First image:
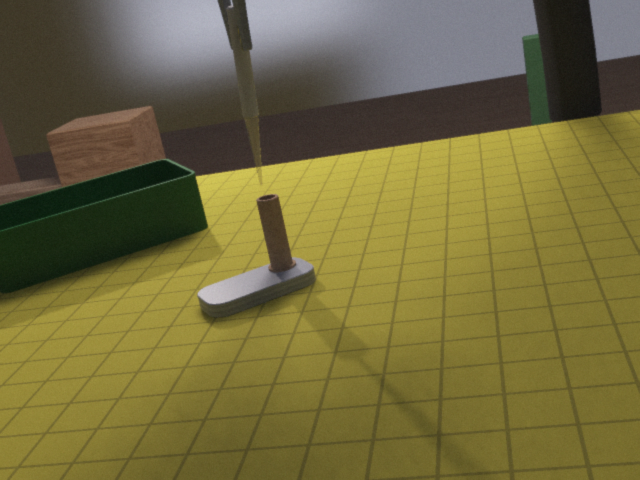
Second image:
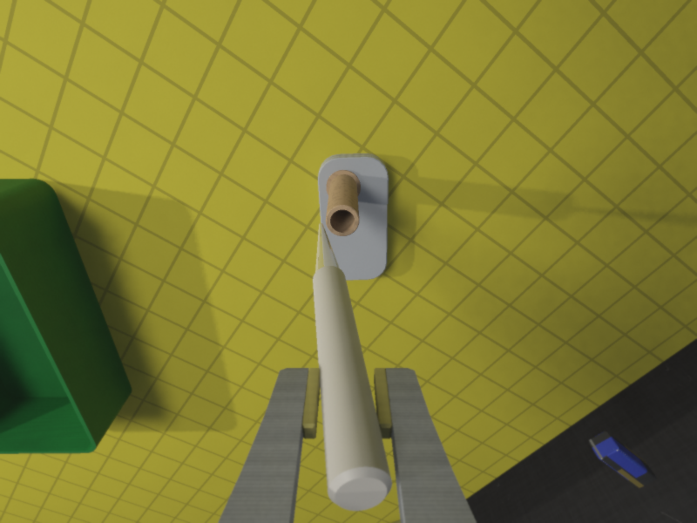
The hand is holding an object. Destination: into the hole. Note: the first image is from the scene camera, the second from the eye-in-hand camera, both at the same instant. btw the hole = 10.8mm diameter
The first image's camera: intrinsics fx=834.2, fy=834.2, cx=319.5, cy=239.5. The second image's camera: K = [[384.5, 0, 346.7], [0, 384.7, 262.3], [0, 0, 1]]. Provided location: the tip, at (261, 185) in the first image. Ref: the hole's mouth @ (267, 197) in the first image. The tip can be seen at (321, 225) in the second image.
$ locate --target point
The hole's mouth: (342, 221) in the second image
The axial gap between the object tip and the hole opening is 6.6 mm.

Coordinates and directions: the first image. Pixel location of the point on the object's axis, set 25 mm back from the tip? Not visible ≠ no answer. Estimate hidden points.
(255, 148)
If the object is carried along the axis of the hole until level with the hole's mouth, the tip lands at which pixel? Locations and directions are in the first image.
(263, 194)
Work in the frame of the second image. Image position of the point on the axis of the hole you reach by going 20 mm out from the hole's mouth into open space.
(341, 241)
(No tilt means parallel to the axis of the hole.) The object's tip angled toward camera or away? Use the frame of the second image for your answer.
away
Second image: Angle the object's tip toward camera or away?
toward
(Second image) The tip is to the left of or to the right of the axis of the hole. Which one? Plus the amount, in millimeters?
left, 8.9 mm
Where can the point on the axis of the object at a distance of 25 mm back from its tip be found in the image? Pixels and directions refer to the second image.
(324, 250)
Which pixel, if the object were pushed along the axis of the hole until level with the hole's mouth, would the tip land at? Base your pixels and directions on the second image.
(322, 219)
